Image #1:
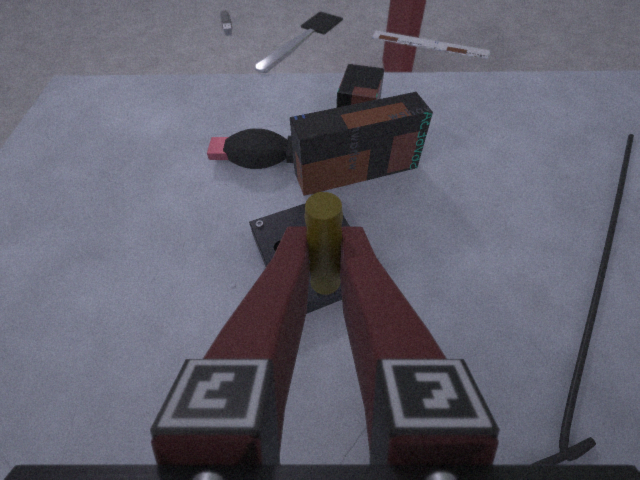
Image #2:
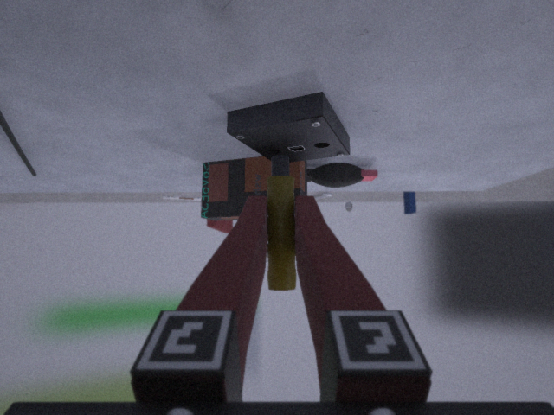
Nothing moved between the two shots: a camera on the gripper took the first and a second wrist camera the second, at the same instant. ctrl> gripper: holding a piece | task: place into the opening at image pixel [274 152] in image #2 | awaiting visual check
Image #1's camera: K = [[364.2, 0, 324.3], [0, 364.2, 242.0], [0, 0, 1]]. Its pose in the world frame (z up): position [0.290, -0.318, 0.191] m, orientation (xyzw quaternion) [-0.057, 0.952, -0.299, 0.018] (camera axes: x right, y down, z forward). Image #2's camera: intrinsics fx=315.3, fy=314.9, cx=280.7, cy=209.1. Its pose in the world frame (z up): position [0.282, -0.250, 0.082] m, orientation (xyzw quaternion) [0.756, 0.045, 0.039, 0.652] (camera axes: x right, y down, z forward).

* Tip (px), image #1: x=325, y=292
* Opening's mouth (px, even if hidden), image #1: x=332, y=229
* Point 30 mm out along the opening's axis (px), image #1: x=333, y=195
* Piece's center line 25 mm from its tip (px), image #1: x=325, y=264
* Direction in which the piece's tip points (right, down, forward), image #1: [0.01, 0.59, 0.81]
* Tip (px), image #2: x=280, y=157
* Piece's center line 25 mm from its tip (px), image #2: x=280, y=208
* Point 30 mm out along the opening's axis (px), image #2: x=273, y=196
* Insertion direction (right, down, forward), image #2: [0.00, -0.99, 0.15]
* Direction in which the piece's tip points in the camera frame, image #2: [-0.01, -0.99, 0.13]
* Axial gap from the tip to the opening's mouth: 21.1 mm
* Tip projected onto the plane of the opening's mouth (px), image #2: x=280, y=116
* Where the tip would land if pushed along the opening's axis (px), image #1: x=325, y=310
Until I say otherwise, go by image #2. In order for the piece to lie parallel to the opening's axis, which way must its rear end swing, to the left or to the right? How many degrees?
0.8 degrees left
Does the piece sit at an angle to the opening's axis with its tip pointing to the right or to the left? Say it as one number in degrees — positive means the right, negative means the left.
-0.8
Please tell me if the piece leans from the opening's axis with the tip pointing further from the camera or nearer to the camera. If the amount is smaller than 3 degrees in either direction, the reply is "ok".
ok
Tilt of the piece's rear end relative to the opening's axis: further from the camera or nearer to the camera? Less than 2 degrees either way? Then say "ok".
ok
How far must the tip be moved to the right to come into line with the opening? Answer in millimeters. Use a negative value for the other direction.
-3.5
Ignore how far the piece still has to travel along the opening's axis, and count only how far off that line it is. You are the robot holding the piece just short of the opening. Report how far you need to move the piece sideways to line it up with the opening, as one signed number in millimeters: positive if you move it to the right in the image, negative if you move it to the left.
-3.5 mm
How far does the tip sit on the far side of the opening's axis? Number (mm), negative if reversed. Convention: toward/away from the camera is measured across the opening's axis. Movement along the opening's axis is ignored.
-54.0
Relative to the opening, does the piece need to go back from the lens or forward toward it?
Back from the lens, 54.0 mm.
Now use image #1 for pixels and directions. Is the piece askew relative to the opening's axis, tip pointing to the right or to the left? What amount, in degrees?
0.8 degrees right
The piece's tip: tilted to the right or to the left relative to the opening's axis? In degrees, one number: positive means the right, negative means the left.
+0.8
